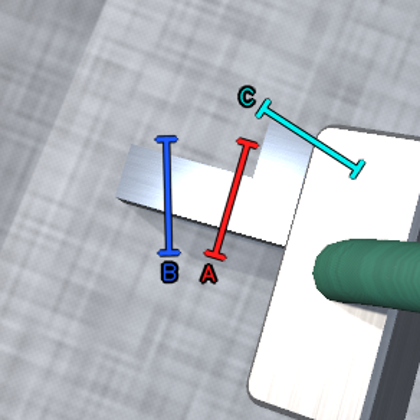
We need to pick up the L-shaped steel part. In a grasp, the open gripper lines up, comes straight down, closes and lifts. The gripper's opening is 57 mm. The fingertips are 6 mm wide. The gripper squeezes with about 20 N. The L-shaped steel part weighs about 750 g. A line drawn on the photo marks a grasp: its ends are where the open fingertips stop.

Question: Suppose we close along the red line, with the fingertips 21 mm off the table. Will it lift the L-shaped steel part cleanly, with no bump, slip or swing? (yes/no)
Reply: yes
